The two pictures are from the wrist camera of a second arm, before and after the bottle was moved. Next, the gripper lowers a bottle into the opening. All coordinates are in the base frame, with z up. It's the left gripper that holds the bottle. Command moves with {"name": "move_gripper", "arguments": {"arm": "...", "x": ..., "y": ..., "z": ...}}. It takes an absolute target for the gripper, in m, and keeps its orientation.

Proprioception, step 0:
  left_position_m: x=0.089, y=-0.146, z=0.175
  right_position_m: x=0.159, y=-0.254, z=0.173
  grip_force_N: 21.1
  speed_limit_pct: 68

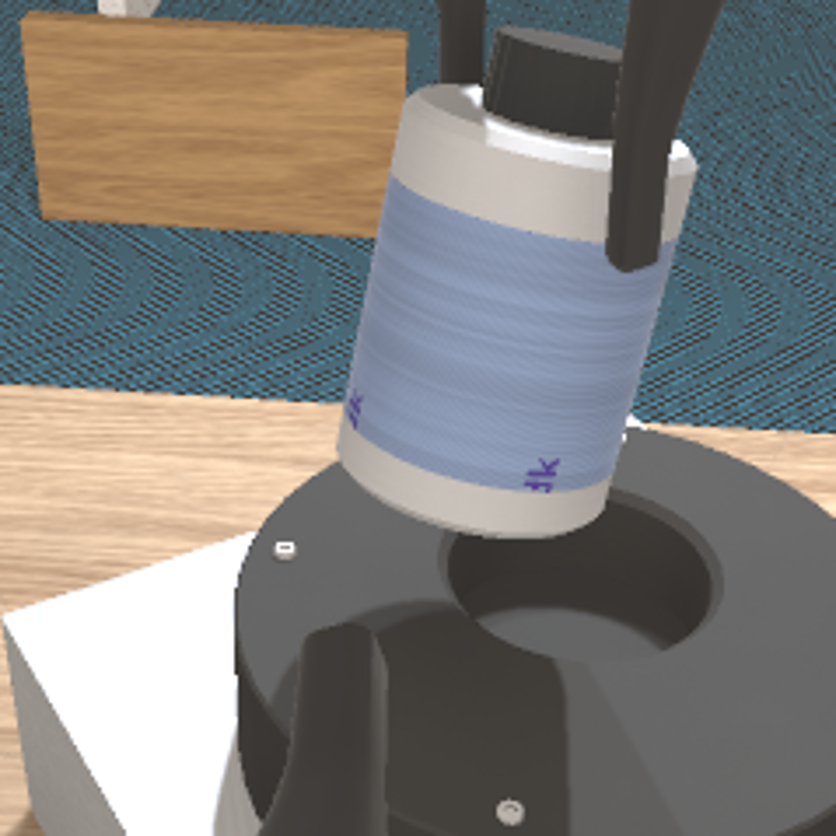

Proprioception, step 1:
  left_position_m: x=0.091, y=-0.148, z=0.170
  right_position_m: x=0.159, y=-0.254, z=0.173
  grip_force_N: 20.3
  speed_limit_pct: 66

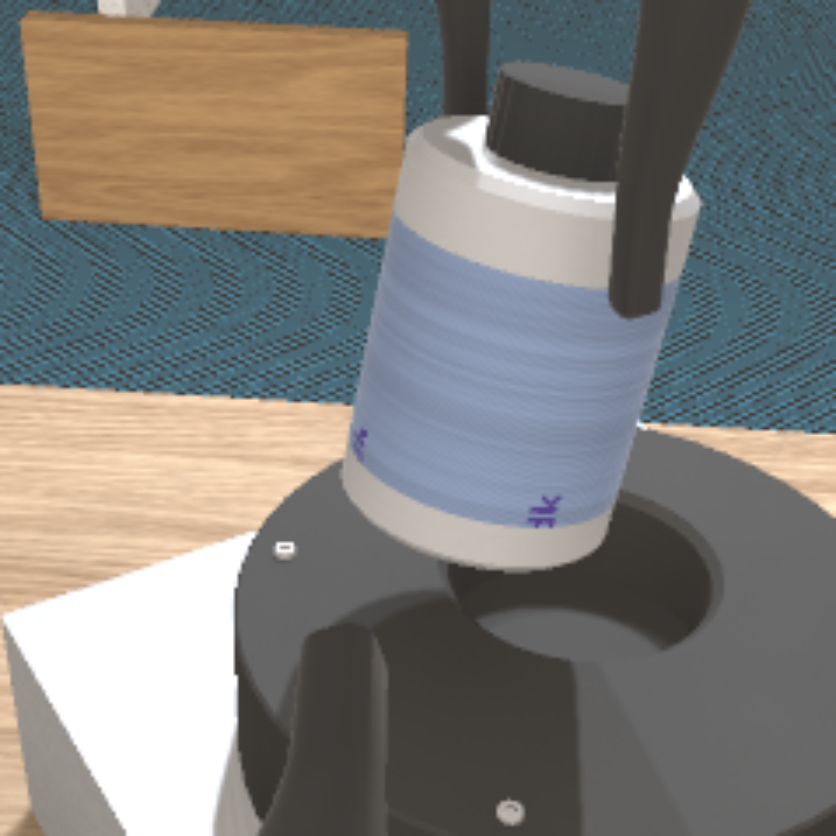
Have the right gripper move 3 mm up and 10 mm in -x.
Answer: {"name": "move_gripper", "arguments": {"arm": "right", "x": 0.149, "y": -0.254, "z": 0.176}}
